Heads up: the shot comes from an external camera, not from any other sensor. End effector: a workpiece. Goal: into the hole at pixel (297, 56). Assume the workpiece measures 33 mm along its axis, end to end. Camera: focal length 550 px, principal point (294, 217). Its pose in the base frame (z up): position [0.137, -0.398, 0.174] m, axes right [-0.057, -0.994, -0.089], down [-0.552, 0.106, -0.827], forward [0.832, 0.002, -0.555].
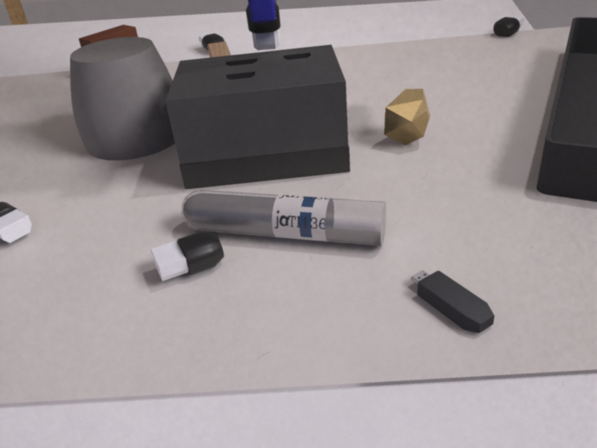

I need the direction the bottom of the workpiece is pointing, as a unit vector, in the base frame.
[0.23, 0.00, -0.97]
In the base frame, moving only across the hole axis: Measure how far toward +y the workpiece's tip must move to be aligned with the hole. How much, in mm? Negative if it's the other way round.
-20
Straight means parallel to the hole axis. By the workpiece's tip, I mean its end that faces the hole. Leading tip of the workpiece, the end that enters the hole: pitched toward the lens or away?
Away
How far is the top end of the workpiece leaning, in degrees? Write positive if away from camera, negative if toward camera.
-13°
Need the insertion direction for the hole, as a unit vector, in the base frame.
[0.00, 0.00, -1.00]
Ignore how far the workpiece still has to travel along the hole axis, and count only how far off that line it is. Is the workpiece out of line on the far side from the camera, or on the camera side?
On the far side from the camera, 22 mm.
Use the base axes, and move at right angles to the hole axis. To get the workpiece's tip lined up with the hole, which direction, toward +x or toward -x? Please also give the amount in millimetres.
-x, 23 mm
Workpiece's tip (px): (266, 46)
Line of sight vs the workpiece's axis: 60 degrees
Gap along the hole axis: 2 mm
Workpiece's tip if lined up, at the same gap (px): (296, 52)
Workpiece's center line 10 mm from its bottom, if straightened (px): (265, 31)
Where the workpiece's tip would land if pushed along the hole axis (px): (267, 49)
